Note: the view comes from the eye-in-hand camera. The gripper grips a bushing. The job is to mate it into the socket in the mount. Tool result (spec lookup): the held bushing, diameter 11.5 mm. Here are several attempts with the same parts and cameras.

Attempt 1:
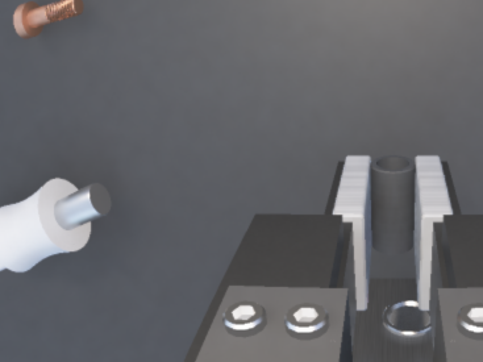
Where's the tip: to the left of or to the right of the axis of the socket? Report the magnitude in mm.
Left, 5.1 mm
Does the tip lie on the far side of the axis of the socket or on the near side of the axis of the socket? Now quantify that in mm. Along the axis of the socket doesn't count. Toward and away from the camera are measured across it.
Far side, 0.1 mm
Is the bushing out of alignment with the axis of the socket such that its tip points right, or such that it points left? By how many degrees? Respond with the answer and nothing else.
0°
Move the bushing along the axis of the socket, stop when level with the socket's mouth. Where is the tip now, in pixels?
(392, 314)

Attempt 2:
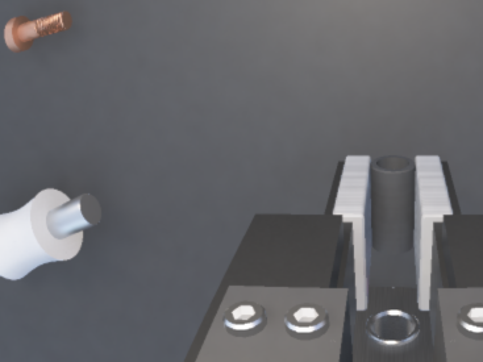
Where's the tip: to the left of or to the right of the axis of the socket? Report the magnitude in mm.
Right, 0.1 mm
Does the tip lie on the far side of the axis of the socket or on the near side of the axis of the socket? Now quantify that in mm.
0.0 mm
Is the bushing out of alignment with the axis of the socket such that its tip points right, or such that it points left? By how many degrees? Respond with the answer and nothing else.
0°
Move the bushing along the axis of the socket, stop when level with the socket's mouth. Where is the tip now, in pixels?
(392, 324)

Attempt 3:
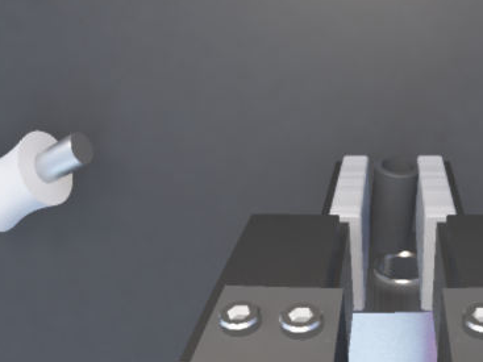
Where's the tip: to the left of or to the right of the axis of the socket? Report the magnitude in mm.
Left, 4.1 mm
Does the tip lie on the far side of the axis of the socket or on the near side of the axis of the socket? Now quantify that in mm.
Near side, 0.3 mm
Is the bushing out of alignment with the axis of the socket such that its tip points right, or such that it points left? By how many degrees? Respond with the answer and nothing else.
Left, 6°
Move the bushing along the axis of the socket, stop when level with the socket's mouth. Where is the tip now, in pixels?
(388, 265)

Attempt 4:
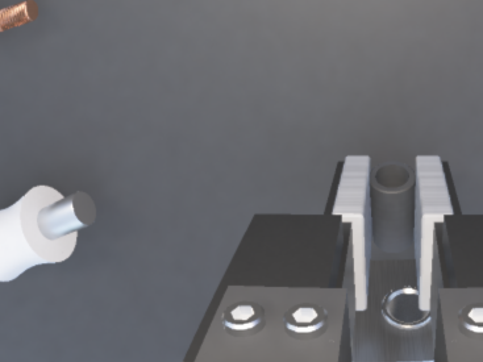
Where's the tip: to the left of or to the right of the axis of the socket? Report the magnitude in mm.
Left, 5.0 mm
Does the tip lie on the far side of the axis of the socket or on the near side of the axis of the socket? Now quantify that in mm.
Far side, 5.1 mm
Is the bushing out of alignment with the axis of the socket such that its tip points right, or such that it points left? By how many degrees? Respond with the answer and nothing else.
Right, 1°
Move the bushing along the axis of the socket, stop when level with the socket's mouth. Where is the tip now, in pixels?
(392, 292)
